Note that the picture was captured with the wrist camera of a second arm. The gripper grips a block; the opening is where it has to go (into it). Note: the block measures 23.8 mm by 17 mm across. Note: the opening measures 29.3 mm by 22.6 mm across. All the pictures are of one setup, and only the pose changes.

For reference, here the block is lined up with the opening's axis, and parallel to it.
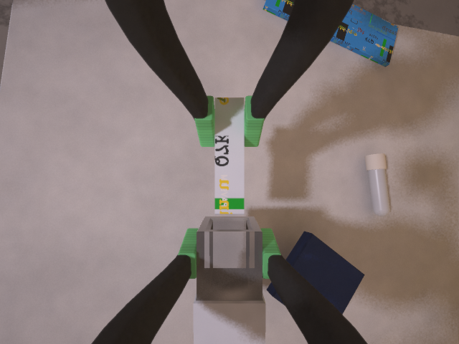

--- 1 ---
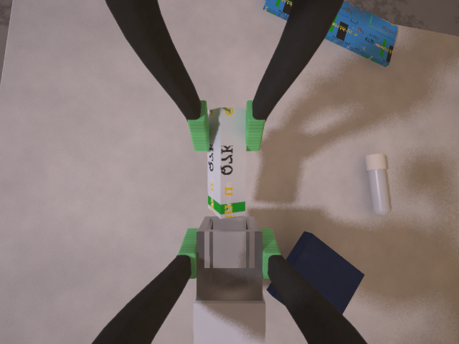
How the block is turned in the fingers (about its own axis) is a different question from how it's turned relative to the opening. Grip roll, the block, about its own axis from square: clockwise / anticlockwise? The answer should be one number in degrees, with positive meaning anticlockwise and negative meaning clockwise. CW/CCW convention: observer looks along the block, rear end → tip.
+24
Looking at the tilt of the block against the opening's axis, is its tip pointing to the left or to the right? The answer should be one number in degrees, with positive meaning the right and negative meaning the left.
0
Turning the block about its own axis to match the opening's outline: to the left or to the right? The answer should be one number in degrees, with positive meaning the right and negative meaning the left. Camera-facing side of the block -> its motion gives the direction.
-24

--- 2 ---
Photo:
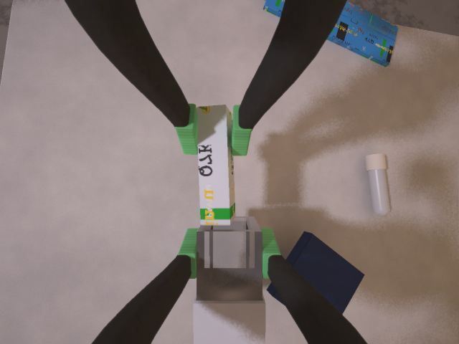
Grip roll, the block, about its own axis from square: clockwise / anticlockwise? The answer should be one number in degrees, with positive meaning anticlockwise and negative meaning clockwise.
-9
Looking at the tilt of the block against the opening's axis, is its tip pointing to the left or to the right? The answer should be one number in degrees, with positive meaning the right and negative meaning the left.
+2
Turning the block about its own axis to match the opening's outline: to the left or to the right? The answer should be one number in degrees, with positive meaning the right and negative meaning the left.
+9

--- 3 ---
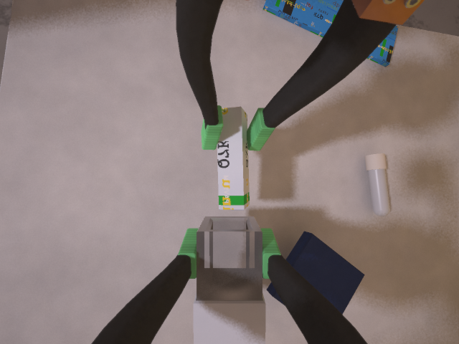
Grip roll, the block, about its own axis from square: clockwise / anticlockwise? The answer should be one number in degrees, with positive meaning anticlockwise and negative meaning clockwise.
-26
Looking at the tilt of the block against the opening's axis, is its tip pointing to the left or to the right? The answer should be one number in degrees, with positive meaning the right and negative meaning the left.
+2
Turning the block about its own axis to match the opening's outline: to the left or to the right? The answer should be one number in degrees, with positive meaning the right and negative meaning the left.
+13

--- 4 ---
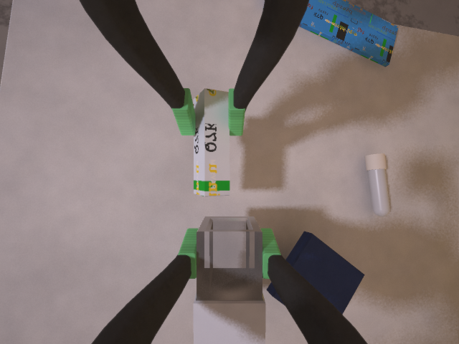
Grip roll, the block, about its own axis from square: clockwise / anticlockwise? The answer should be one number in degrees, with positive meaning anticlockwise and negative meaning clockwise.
+25
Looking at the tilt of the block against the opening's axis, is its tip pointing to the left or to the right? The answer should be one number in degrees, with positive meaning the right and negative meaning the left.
0
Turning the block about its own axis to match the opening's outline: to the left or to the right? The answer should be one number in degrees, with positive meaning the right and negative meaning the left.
-25

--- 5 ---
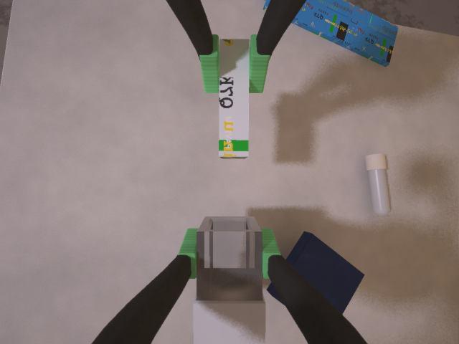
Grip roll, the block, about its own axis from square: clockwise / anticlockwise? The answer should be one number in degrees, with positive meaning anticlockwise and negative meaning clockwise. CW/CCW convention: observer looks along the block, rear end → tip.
0
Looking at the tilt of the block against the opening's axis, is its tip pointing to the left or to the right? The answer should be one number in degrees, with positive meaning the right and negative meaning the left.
0
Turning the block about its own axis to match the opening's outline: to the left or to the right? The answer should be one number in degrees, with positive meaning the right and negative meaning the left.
0

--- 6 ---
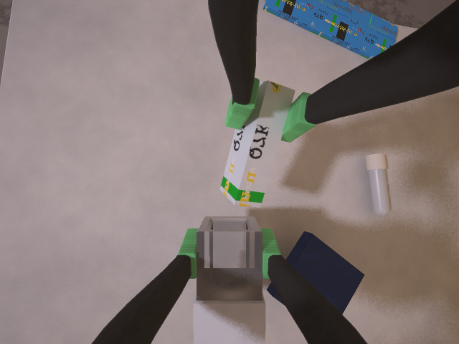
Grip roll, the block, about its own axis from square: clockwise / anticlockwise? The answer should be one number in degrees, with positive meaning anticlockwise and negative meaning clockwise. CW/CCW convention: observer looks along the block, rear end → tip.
+18
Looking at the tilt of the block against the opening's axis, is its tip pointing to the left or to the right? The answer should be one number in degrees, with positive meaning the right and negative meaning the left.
-15
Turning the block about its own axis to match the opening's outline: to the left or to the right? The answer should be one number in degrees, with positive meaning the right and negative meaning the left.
-24

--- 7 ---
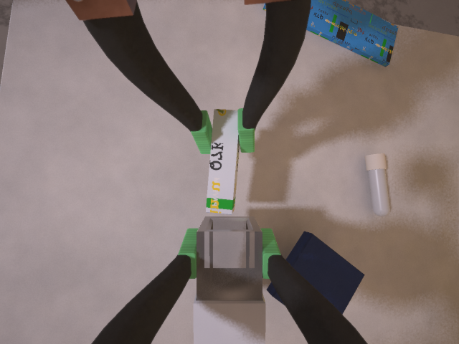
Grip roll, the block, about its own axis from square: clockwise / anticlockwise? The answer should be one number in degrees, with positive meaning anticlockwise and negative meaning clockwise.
0
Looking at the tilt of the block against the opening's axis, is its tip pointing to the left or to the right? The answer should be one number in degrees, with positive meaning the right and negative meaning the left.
-5
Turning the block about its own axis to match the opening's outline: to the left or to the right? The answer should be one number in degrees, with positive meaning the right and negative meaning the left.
+5
